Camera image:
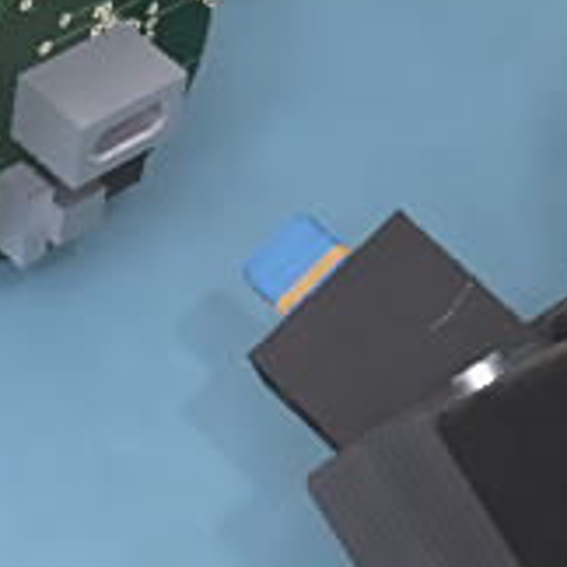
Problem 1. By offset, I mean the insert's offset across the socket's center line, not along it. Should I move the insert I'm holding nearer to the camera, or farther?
I should move it farther.
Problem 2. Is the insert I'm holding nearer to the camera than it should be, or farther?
It's nearer than it should be.
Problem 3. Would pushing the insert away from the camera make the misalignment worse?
No
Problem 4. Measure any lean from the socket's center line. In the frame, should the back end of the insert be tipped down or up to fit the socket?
up
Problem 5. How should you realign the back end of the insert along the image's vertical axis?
Tilt it up
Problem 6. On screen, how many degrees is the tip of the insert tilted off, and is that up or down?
3°, up
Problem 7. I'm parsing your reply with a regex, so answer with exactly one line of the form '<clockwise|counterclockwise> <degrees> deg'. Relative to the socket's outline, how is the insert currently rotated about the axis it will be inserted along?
counterclockwise 31 deg
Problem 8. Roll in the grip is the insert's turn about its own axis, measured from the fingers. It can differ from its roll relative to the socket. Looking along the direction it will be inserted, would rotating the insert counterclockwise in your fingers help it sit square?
No
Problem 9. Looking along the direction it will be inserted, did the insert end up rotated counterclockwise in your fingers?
Yes
